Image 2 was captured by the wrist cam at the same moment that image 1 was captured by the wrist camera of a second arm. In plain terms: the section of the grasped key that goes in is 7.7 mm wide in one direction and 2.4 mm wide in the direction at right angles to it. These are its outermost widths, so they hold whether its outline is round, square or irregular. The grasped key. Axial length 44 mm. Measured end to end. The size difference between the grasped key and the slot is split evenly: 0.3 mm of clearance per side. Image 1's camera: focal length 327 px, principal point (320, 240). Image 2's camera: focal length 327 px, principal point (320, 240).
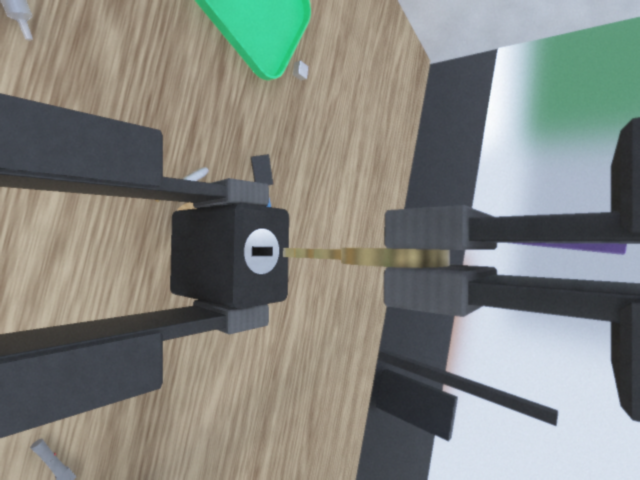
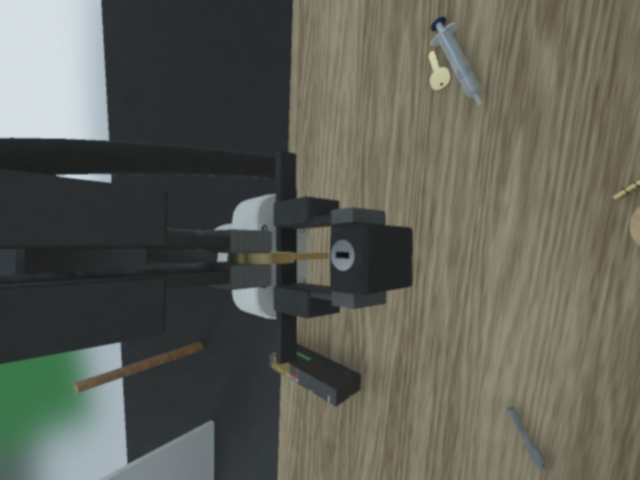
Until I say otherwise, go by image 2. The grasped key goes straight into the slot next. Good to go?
Yes. It's lined up and straight, so push it straight in.
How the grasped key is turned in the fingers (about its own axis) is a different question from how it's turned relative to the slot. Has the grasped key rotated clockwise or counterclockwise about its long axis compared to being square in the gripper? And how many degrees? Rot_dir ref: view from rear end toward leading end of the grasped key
0.0°
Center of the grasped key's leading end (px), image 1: (286, 252)
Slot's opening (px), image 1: (262, 251)
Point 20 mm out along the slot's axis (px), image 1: (312, 253)
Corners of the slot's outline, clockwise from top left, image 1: (251, 246), (272, 246), (272, 256), (251, 256)
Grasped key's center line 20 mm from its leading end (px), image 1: (343, 254)
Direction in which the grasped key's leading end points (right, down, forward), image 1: [-0.77, 0.00, 0.63]
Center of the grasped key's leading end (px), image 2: (326, 255)
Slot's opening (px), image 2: (342, 255)
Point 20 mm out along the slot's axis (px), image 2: (310, 255)
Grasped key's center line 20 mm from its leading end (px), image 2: (290, 256)
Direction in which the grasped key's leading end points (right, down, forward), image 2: [0.70, 0.02, 0.71]
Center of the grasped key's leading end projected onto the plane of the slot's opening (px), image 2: (342, 255)
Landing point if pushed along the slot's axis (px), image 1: (262, 251)
